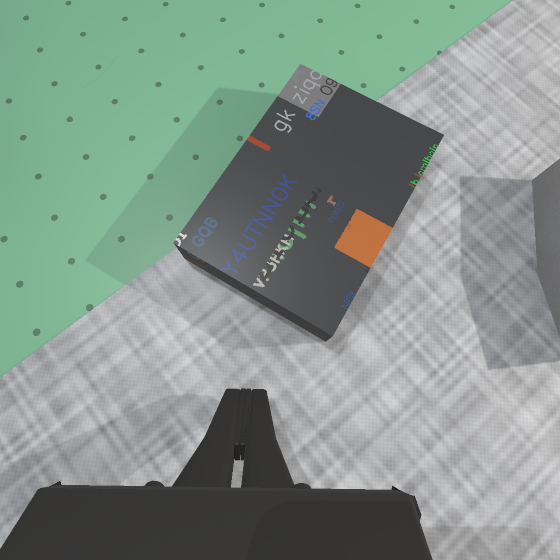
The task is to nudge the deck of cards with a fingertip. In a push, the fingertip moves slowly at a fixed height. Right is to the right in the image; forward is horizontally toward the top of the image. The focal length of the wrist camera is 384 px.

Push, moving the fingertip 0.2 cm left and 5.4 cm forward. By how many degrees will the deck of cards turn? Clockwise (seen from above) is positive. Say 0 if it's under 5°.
9

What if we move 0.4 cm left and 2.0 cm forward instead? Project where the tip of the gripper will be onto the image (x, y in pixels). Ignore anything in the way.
(237, 342)

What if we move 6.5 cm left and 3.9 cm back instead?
(54, 513)

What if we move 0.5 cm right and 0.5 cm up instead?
(259, 396)
